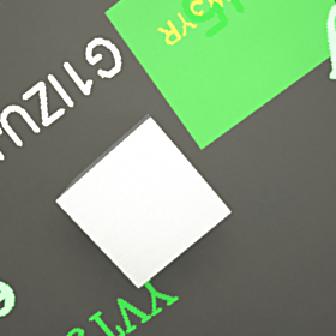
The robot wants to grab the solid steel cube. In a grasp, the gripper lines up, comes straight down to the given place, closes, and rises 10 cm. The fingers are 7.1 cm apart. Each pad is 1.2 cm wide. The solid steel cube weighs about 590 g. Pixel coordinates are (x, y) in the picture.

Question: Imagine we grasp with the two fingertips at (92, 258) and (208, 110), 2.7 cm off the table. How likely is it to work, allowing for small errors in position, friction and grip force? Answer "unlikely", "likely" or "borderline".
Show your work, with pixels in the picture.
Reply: Way in: clear.
The fingers overlap it by 1.5 cm from their tips.
Width at the pads: 4.4 cm
Once gripped, the pads press on it about 10° from head-on.
Weight: about 590 g
Center of mass: (143, 193), 0.1 cm horizontally from the middle of where it's gripped
The pads can hold that.
Answer: likely
